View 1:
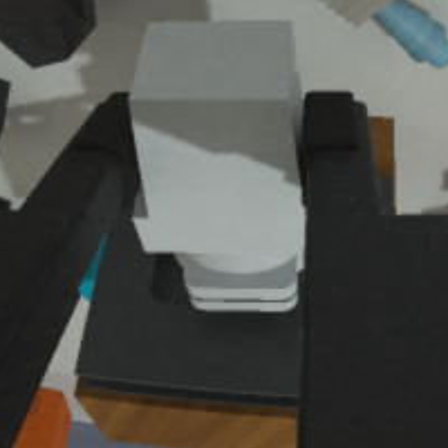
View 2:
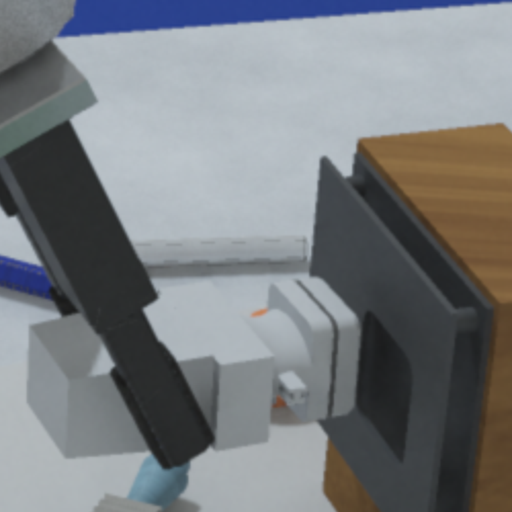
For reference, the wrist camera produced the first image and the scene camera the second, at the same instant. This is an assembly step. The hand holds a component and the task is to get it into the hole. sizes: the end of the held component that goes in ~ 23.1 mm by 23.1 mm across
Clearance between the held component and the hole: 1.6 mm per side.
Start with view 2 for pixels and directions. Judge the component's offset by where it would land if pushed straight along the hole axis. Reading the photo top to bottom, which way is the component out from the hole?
Toward the top
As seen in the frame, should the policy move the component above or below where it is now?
Below
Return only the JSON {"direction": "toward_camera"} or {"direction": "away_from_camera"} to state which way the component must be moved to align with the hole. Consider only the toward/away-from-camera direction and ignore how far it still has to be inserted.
{"direction": "toward_camera"}
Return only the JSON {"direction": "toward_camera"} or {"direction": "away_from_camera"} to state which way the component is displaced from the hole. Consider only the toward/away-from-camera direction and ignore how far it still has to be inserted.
{"direction": "away_from_camera"}
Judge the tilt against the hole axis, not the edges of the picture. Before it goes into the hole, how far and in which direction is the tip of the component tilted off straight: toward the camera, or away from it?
2° away from the camera
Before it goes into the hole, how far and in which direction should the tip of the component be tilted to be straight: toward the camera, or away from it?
2° toward the camera
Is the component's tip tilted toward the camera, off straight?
No.
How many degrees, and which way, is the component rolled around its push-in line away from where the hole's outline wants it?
3° counterclockwise.
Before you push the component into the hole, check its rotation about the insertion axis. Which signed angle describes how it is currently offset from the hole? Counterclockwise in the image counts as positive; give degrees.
+3°
